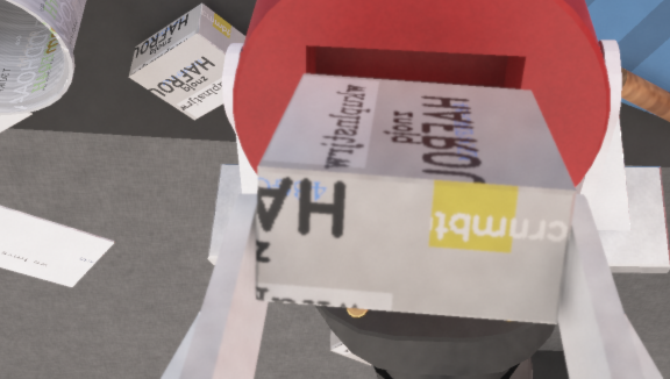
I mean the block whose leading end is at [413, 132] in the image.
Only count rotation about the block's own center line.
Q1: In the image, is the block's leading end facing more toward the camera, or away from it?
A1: away
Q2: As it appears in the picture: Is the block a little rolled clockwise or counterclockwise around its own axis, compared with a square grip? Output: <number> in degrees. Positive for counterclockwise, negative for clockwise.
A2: -4
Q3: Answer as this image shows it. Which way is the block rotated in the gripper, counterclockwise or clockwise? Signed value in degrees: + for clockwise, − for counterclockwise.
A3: 4
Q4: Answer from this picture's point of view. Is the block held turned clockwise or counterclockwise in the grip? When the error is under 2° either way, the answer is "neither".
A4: clockwise
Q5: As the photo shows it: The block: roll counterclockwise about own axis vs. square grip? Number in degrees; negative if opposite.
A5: -4
